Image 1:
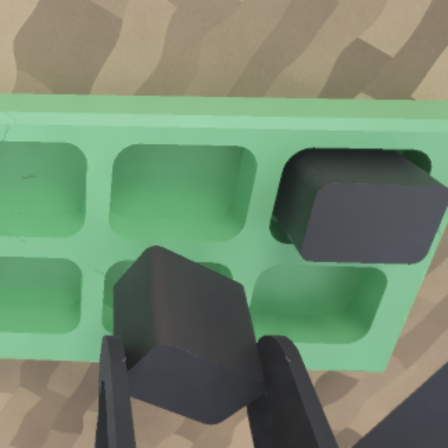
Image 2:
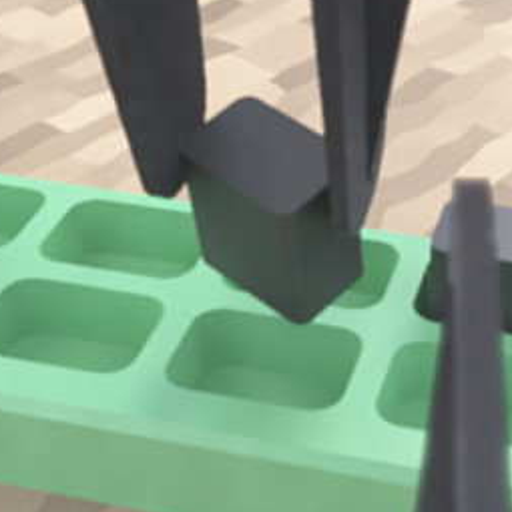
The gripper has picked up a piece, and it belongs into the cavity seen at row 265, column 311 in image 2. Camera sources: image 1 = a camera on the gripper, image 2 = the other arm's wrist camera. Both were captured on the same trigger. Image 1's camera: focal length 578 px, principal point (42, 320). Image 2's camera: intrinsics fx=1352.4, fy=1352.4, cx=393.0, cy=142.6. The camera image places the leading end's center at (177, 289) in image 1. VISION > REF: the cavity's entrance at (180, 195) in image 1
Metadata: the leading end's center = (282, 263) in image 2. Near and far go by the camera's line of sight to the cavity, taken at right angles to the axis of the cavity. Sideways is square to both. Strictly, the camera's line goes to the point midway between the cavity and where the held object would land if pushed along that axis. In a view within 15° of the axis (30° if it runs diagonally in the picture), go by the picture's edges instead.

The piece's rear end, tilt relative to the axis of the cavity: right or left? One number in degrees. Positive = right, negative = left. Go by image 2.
-5
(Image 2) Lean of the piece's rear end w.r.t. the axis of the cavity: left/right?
Left
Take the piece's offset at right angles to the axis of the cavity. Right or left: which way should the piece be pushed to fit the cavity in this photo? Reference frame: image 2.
It should be pushed to the right.
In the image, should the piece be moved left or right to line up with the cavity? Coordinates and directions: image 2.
Right
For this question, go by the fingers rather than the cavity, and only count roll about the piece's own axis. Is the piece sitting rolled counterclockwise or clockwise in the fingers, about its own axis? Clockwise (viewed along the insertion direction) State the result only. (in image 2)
Clockwise
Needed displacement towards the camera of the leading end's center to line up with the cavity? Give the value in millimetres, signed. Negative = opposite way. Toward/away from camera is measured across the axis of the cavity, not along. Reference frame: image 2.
-15.4
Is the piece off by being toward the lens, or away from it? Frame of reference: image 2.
Toward the lens, 15.4 mm.
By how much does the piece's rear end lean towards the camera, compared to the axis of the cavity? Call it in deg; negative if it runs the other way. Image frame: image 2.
13
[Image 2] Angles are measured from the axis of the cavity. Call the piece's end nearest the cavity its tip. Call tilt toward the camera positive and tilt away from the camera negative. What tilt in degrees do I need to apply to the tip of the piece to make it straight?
+13°
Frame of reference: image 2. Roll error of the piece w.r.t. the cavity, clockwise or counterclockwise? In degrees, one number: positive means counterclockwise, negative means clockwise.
-28
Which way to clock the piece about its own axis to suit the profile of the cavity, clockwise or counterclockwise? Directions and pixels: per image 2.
Counterclockwise
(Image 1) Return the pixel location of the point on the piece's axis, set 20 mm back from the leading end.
(187, 365)
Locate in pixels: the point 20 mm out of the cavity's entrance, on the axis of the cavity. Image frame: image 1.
(195, 237)
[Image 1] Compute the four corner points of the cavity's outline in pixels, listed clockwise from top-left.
(114, 143), (262, 146), (241, 242), (107, 239)
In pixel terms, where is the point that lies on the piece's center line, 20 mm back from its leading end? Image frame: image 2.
(268, 175)
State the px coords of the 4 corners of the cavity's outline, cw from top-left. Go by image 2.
(251, 221), (405, 244), (377, 313), (212, 287)
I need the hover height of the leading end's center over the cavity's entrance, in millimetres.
11.4 mm
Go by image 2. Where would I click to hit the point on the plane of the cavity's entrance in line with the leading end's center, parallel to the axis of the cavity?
(284, 319)
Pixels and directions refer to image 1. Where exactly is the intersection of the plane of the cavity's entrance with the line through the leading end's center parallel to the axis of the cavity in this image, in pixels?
(170, 263)
